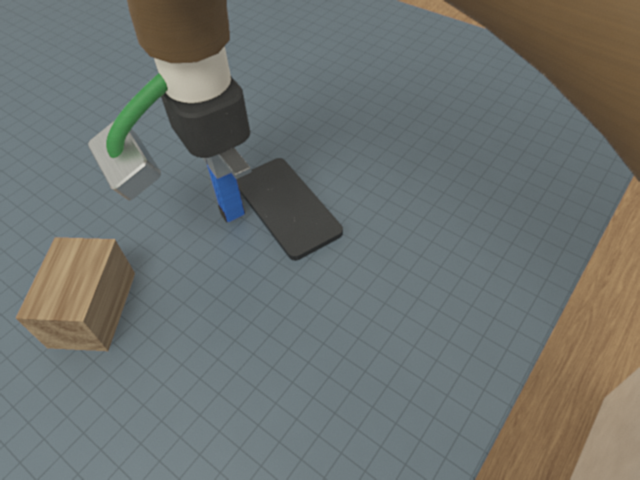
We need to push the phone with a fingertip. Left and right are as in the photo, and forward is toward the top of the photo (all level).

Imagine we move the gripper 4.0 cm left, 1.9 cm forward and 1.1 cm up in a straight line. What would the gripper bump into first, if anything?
Nothing
